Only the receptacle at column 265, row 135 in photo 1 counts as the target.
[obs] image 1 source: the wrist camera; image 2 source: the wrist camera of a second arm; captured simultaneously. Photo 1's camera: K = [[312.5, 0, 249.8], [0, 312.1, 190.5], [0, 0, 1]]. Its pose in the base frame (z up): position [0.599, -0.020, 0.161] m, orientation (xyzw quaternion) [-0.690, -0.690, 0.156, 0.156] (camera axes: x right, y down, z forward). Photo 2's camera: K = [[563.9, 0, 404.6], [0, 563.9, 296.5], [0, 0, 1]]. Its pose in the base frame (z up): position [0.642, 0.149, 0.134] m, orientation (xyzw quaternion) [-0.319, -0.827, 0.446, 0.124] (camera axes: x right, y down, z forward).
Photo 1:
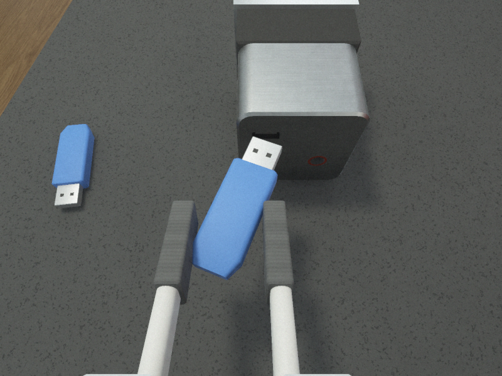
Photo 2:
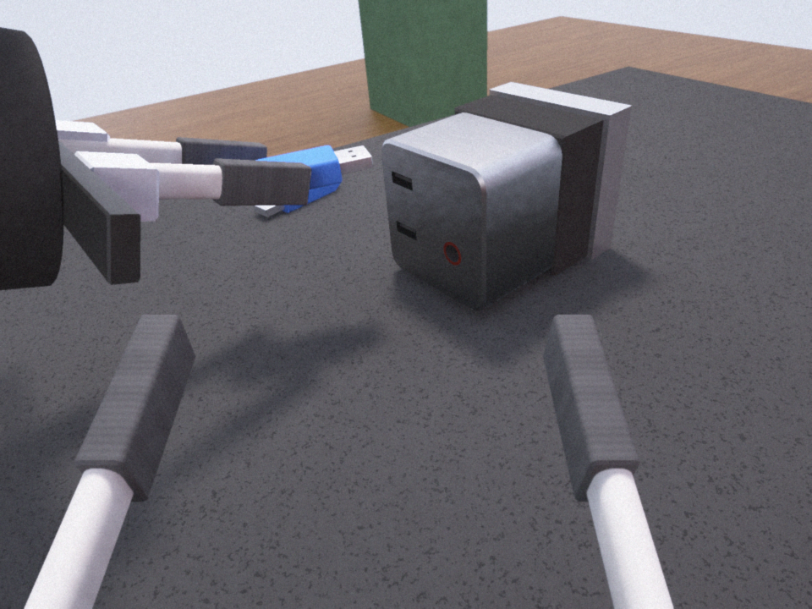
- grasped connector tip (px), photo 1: [267, 144]
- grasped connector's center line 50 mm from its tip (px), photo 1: [212, 266]
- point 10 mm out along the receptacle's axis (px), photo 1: [266, 154]
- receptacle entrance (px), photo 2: [401, 180]
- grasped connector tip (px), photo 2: [368, 156]
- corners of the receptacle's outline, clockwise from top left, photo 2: [391, 170], [411, 179], [412, 191], [392, 182]
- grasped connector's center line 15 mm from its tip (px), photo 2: [327, 165]
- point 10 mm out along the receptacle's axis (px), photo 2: [381, 189]
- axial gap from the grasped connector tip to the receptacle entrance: 13.9 mm
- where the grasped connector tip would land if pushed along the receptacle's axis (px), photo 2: [398, 145]
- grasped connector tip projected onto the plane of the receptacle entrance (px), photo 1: [266, 115]
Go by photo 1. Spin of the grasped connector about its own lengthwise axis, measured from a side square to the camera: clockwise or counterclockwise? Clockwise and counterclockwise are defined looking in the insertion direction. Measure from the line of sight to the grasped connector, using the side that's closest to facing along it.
counterclockwise
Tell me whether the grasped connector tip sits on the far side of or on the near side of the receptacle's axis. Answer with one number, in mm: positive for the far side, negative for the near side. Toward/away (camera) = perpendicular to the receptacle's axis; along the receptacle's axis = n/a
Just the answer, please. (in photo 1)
-13.9
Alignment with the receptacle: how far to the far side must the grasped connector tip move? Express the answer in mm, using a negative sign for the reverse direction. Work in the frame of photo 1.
+13.9
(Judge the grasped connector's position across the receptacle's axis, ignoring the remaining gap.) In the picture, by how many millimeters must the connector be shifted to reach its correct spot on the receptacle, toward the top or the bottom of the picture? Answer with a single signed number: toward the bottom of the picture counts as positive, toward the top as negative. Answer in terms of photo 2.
+12.7 mm
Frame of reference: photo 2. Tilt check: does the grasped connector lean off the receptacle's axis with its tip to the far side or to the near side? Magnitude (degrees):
near side, 20 degrees
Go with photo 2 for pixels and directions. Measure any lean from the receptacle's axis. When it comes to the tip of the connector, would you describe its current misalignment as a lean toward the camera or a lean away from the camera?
Toward
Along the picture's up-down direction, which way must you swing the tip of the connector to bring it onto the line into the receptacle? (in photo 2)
Upward
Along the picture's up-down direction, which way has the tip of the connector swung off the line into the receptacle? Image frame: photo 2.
Downward
